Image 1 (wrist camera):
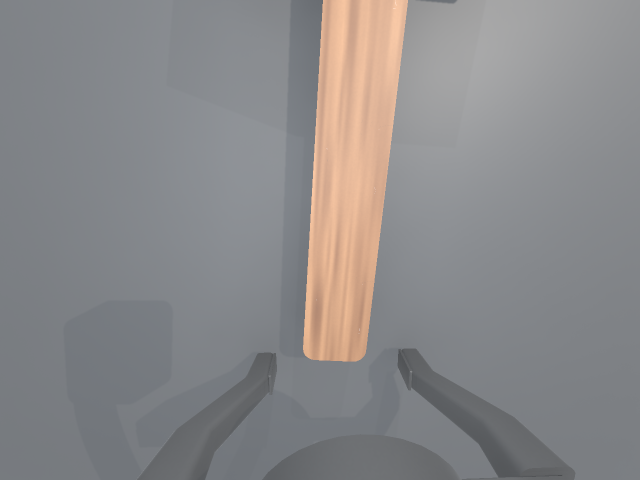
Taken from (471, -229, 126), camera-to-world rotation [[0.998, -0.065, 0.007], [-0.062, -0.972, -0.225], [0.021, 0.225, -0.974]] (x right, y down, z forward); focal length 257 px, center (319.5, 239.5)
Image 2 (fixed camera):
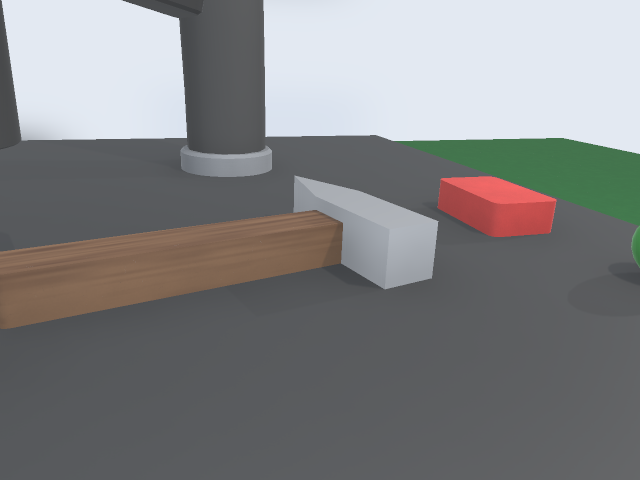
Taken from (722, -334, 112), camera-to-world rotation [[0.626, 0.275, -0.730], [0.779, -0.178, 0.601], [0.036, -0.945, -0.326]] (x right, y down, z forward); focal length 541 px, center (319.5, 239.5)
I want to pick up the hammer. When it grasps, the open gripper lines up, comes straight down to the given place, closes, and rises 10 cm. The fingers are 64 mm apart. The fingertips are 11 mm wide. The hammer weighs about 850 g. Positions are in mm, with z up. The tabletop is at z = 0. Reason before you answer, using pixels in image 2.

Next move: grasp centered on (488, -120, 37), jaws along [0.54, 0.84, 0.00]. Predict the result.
Open fingertips: (295, 185) and (401, 186)
Their height above the table: 37 mm
Way in: clear.
Between the pads: nothing. They close 5 mm short of it.
Answer: The fingers miss it, and close on air.
